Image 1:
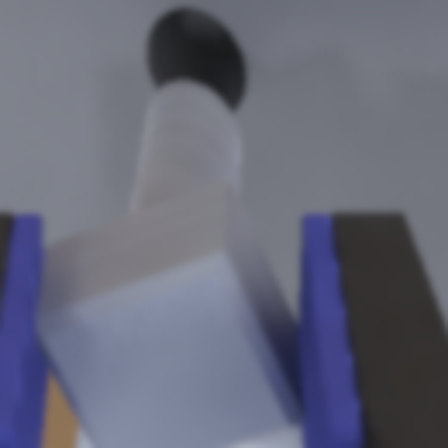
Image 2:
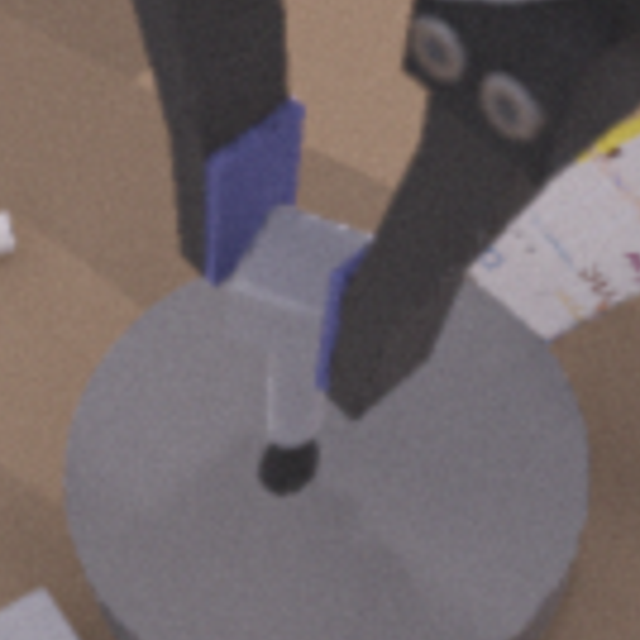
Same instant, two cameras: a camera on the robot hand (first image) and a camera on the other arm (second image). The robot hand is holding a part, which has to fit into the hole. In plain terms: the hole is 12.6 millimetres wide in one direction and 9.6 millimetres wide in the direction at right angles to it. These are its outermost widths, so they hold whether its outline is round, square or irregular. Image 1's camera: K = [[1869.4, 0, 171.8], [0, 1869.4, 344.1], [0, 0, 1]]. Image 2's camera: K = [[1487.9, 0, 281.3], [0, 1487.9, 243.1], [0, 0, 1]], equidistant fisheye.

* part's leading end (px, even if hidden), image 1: [194, 132]
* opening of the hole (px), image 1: [196, 66]
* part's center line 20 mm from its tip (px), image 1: [183, 232]
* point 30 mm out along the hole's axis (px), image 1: [152, 210]
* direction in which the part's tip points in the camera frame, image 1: [0.06, -0.51, 0.86]
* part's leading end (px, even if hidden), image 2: [294, 419]
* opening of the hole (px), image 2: [289, 463]
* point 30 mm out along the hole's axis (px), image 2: [279, 362]
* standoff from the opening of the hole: 15.5 mm
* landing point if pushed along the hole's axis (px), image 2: [298, 468]
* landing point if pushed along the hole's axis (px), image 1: [214, 62]
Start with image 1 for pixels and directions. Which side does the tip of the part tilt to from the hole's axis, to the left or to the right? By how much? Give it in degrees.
4° left
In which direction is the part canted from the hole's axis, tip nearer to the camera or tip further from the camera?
further
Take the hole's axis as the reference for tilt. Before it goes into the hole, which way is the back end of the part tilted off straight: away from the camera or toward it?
The back end is tilted 3° toward the camera.
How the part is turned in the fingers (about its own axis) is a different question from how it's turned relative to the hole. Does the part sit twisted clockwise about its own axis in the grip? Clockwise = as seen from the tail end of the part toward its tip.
no
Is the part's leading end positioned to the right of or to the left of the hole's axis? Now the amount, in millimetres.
1.6 mm right
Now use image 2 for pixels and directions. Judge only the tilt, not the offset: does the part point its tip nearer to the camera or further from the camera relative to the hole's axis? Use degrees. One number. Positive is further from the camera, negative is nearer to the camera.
2
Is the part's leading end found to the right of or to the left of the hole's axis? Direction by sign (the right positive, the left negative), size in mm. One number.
1.5
